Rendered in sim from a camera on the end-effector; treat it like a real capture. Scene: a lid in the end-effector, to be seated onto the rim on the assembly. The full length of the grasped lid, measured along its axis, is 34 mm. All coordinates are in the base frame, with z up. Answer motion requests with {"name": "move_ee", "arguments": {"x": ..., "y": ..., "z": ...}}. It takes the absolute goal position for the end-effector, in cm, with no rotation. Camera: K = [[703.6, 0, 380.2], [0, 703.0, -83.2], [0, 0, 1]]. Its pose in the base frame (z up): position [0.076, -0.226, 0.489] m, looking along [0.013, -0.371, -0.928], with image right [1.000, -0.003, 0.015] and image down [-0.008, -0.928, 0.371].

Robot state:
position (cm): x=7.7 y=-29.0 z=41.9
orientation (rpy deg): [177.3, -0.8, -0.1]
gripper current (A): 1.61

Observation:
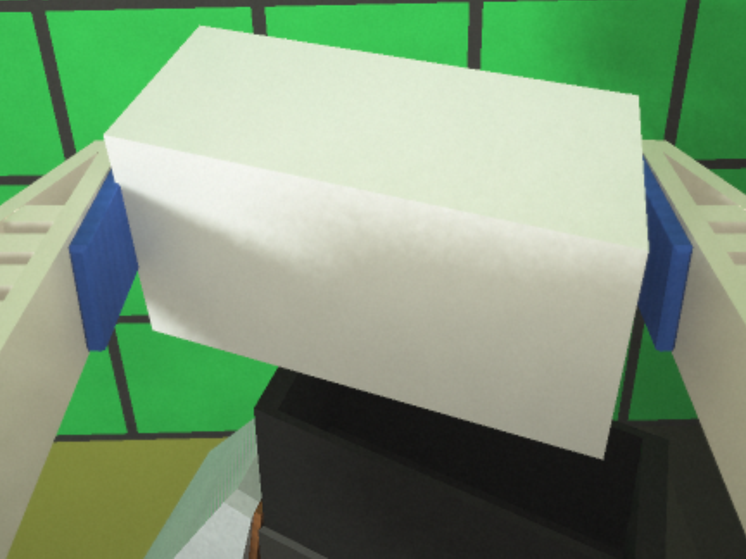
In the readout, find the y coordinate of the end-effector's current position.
-29.0 cm
